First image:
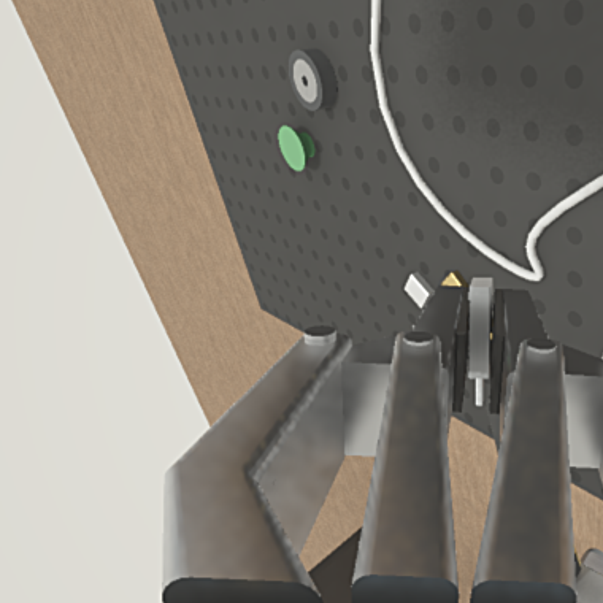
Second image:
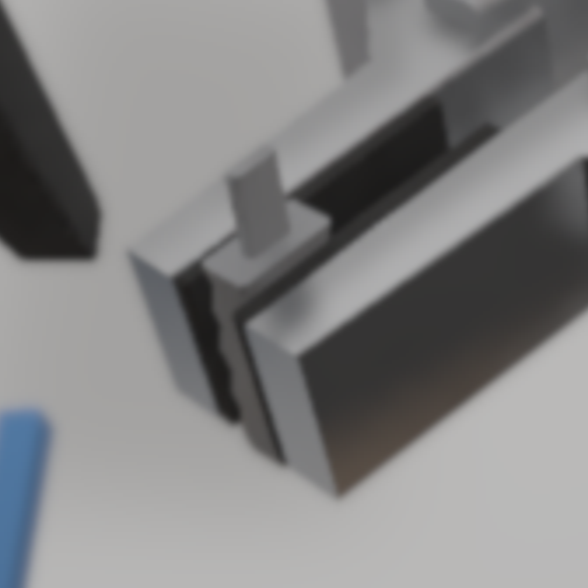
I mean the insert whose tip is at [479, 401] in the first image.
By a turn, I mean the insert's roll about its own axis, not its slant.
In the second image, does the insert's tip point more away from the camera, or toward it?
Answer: toward
